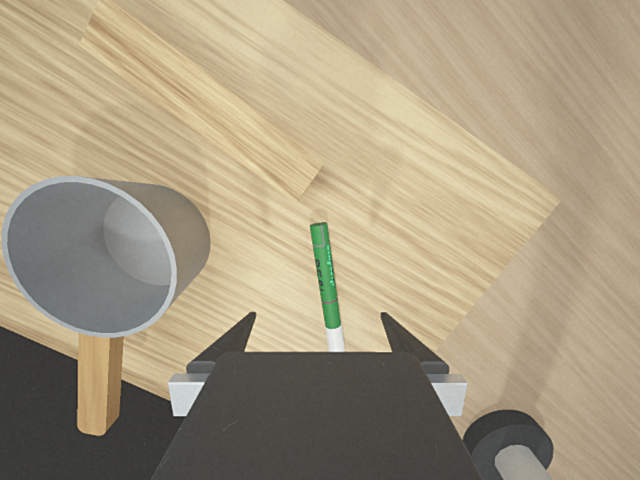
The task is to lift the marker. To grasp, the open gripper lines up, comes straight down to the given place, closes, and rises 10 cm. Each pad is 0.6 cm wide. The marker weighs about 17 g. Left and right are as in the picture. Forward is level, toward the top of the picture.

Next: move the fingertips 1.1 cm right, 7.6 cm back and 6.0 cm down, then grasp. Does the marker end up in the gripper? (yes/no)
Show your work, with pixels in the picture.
Open fingertips: (286, 349) and (372, 349)
Their height above the table: 0.5 cm
Way in: clear.
The fingers overlap it by 1.1 cm from their tips.
Width at the pads: 1.5 cm
Once gripped, the pads press on it about 5° from head-on.
Weight: about 17 g
Center of mass: (329, 296), 6.0 cm horizontally from the middle of where it's gripped
The pads can hold that.
Answer: yes
